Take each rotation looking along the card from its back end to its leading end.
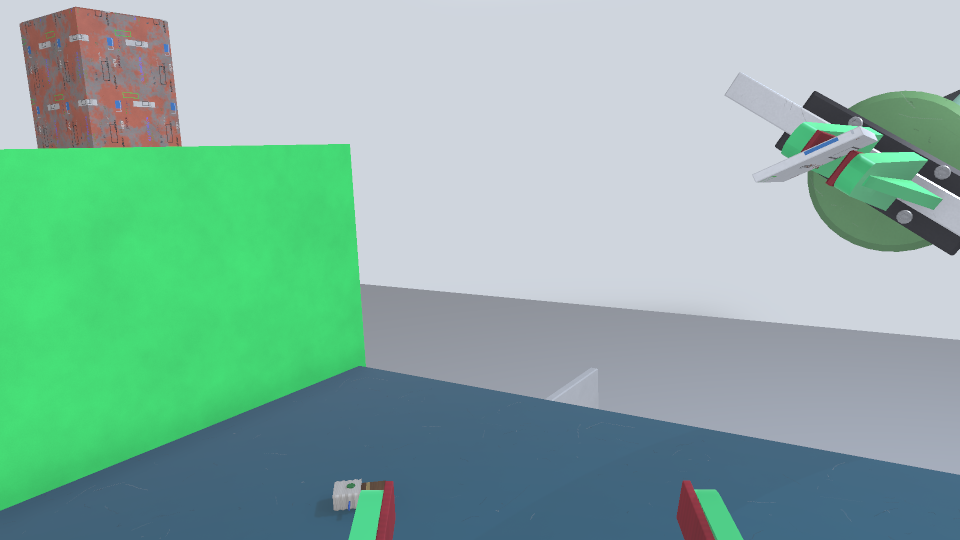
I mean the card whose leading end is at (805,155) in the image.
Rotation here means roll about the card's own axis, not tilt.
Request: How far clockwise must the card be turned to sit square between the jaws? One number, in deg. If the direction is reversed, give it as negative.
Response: 32
